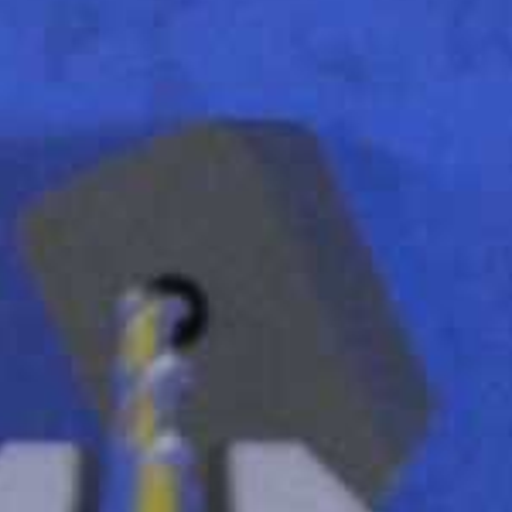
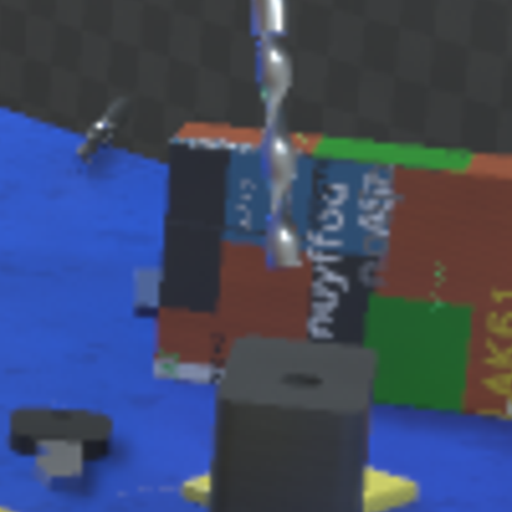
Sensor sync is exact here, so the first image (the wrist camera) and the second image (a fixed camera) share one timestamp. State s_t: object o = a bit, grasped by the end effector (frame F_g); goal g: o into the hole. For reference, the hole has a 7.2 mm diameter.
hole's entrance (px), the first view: (172, 311)
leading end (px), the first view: (153, 305)
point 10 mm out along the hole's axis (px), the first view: (141, 324)
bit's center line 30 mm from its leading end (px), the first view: (153, 453)
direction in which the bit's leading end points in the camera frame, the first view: [0.00, -0.46, 0.89]
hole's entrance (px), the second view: (301, 380)
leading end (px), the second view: (283, 267)
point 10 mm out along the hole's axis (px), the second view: (306, 321)
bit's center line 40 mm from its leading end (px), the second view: (271, 20)
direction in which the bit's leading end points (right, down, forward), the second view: [0.05, 1.00, -0.04]
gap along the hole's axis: 19 mm
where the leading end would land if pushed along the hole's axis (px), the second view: (274, 379)
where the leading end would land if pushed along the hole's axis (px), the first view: (210, 284)

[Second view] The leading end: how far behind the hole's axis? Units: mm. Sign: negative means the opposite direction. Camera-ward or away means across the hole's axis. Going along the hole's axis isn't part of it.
-1

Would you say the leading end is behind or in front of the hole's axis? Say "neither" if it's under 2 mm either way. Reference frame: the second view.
neither

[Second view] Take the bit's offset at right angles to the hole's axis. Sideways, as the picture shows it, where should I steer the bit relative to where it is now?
Further right

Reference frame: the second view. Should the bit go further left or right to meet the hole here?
right

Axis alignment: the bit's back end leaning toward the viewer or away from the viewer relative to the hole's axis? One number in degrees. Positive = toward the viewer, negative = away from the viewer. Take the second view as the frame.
-18.8

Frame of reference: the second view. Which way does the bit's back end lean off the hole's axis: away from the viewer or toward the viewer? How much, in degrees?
away, 18.8°

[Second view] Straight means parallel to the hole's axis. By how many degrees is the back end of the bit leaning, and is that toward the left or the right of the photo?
7.6°, toward the left.

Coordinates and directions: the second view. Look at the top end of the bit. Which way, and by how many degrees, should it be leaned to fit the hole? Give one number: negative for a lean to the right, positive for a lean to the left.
-7.6°

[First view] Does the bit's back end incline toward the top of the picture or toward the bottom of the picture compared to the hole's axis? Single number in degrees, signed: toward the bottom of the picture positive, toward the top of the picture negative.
17.6

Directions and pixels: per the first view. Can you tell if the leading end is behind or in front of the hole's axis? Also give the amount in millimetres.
in front, 4 mm

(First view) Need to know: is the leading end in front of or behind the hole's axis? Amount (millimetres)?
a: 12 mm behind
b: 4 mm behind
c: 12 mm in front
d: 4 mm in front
d
